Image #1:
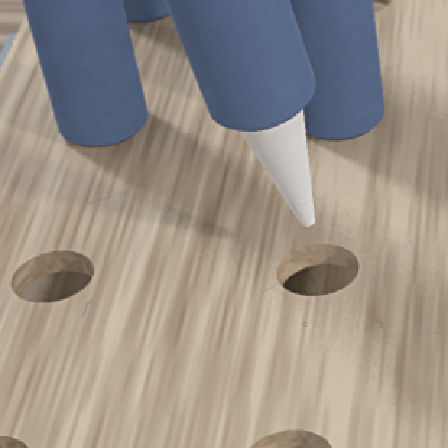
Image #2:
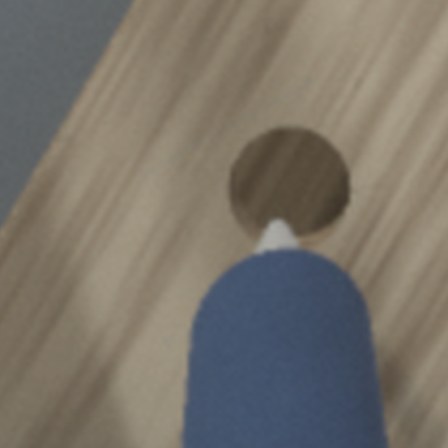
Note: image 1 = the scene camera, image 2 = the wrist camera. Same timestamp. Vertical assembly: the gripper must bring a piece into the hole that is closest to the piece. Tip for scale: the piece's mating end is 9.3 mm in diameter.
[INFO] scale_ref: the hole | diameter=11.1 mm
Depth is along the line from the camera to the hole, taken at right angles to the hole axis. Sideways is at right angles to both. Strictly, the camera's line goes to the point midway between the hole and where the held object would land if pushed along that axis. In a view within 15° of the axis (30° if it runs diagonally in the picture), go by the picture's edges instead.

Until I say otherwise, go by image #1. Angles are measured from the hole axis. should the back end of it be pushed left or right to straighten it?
right

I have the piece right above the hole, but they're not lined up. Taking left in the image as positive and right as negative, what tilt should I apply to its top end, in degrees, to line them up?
-9°

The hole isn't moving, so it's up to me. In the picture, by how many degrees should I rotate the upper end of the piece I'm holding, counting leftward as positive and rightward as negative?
-9°

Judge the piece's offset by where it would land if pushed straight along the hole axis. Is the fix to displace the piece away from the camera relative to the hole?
No

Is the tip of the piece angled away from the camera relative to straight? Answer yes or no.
yes
